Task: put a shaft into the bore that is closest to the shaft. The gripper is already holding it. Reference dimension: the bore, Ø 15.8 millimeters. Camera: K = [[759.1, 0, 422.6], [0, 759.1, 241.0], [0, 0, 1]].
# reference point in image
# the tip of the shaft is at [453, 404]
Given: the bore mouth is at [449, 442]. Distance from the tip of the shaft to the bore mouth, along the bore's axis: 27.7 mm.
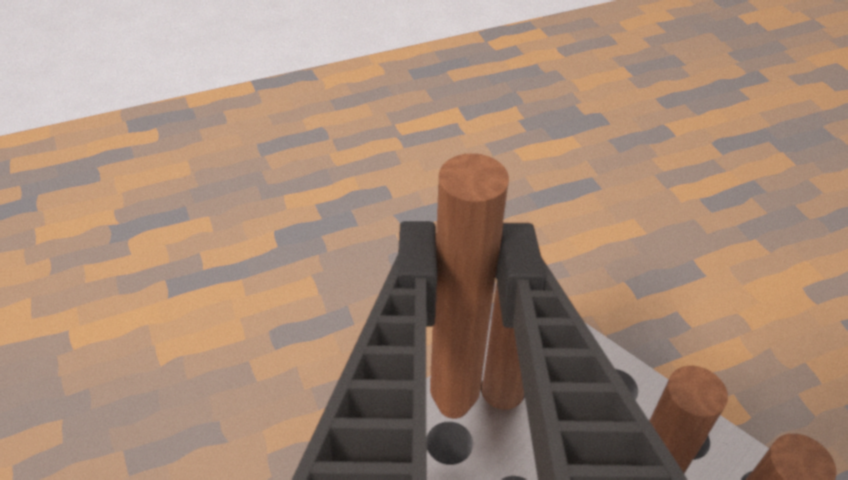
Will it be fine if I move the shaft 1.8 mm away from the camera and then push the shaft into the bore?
Yes. It's already straight, so go ahead.
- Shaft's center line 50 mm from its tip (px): [462, 303]
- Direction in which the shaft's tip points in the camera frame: [-0.02, 0.67, 0.74]
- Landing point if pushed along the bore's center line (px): [449, 447]
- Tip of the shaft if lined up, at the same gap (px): [453, 399]
